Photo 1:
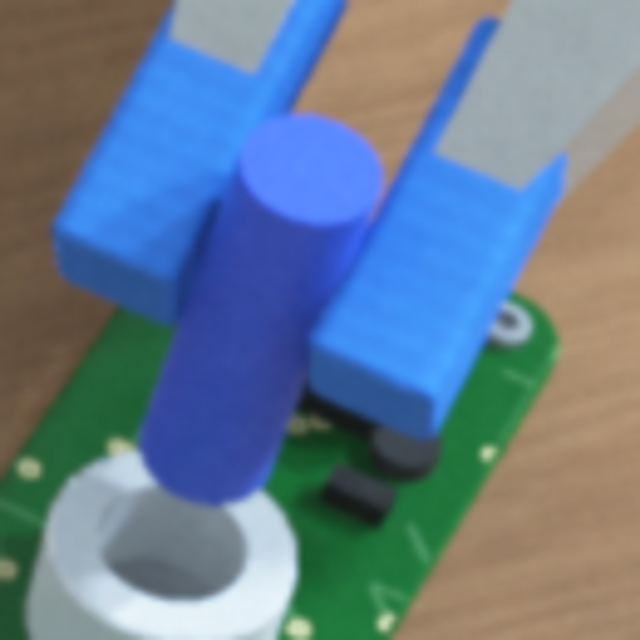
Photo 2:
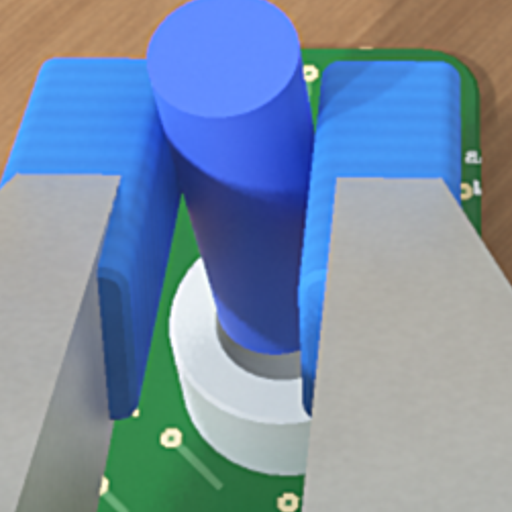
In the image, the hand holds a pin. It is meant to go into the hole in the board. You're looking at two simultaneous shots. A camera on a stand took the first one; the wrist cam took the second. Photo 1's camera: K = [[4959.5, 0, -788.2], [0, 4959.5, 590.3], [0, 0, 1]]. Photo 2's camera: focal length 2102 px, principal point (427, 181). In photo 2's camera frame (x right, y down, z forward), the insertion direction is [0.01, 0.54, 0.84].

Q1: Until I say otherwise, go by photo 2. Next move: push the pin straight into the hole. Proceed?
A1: No. Swing the pin's tail end 3° right, pivoting on its lower end. Shift the pin 2.9 mm to the far side. Then guide it straight in.
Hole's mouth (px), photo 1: (172, 543)
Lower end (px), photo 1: (204, 452)
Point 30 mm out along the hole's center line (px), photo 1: (242, 306)
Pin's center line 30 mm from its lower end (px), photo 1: (293, 216)
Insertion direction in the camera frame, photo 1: [-0.03, 0.61, 0.79]
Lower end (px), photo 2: (279, 298)
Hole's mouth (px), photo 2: (284, 317)
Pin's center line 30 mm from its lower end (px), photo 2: (233, 98)
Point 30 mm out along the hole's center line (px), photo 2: (259, 132)
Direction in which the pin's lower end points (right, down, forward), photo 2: [0.06, 0.54, 0.84]
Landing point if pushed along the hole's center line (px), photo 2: (286, 346)
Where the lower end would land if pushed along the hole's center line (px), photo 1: (184, 519)

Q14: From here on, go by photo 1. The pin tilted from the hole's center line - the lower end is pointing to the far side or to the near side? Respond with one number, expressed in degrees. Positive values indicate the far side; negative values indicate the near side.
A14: 1

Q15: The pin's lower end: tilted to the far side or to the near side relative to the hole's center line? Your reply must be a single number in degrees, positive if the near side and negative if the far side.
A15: -1

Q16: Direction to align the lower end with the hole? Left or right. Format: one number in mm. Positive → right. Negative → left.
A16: -0.4

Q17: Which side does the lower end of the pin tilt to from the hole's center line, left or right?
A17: Left

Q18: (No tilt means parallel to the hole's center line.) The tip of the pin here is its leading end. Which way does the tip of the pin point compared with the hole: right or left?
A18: Left
